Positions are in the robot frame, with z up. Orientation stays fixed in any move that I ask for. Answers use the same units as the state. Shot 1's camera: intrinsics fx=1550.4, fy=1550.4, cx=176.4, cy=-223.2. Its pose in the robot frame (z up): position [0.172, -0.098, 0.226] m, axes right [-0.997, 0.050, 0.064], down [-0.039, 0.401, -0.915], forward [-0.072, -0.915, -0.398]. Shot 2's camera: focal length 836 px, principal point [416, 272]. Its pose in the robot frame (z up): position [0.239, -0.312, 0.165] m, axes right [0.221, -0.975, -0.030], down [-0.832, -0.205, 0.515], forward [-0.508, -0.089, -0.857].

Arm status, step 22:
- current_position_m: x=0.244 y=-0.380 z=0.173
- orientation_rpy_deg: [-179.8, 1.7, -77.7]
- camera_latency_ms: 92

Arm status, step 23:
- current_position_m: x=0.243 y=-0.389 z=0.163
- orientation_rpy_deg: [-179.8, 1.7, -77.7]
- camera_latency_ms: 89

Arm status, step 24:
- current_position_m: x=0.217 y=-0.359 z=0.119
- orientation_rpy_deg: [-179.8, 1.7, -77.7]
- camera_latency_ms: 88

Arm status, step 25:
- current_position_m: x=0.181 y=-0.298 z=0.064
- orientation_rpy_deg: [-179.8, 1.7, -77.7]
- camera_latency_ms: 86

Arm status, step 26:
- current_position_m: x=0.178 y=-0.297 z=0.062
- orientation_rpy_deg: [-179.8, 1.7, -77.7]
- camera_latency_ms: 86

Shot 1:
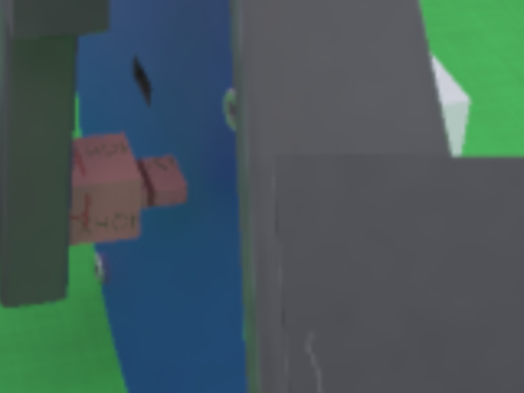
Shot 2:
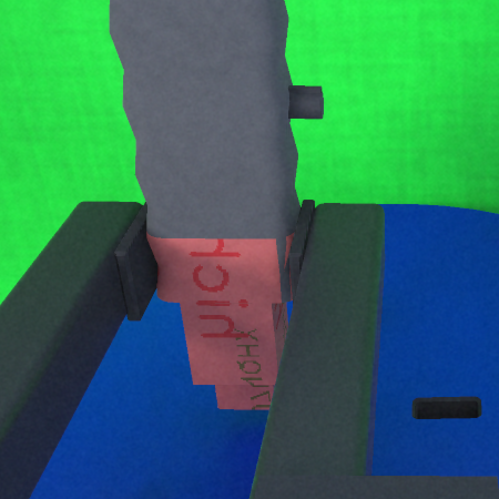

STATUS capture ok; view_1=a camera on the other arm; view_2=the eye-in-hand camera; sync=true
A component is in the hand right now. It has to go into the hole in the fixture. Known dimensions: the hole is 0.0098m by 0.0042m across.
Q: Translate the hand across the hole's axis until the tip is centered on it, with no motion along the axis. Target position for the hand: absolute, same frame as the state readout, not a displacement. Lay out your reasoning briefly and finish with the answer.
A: Now at x=0.178 y=-0.297 z=0.062
Move by x=0.008 y=-0.029 z=-0.002
x: 0.178 + 0.008 = 0.186
y: -0.297 - 0.029 = -0.326
z: 0.062 - 0.002 = 0.060
Final answer: x=0.186 y=-0.326 z=0.060

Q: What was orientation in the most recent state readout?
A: [-179.8, 1.7, -77.7]

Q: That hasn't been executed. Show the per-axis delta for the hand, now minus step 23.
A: x=-0.065 y=0.092 z=-0.101
